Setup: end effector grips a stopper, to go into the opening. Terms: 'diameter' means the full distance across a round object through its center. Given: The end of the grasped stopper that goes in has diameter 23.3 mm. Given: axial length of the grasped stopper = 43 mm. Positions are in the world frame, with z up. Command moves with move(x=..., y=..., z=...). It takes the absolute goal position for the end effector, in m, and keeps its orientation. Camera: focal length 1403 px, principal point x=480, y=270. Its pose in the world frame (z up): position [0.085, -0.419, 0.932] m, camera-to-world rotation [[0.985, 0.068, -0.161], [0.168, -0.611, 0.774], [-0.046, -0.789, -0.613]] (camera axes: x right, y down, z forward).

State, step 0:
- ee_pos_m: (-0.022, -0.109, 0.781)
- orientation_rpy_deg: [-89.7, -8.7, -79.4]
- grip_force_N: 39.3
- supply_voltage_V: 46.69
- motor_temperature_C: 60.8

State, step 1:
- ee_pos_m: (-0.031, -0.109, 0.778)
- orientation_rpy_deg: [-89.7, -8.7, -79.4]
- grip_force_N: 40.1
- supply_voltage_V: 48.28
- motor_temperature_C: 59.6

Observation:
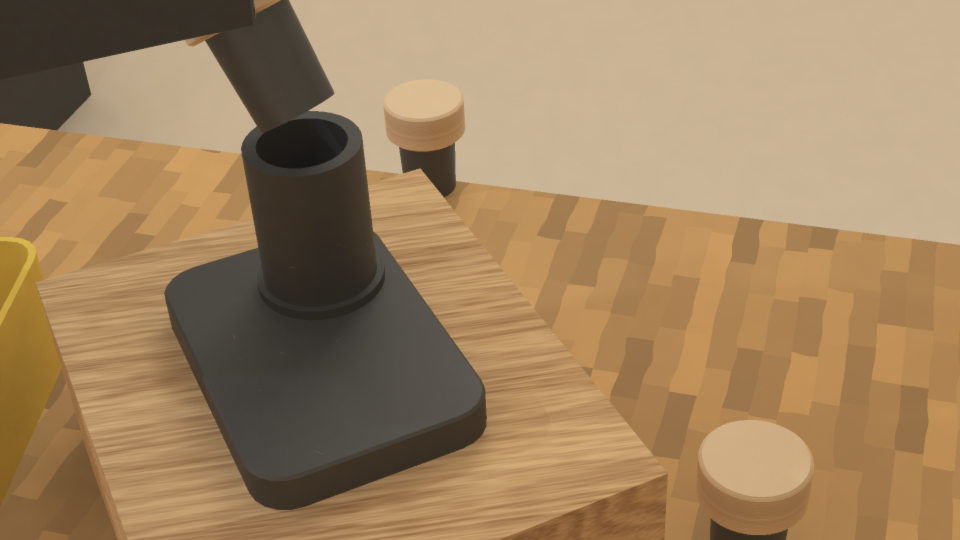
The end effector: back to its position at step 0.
move(x=-0.022, y=-0.109, z=0.781)
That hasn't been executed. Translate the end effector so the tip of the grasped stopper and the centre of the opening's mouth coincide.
move(x=-0.031, y=-0.110, z=0.769)
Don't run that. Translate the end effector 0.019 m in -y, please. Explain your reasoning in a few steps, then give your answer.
Now at (-0.031, -0.109, 0.778)
Move by (0.000, -0.019, 0.000)
x: -0.031 + 0.000 = -0.031
y: -0.109 - 0.019 = -0.128
z: 0.778 + 0.000 = 0.778
Final answer: move(x=-0.031, y=-0.128, z=0.778)
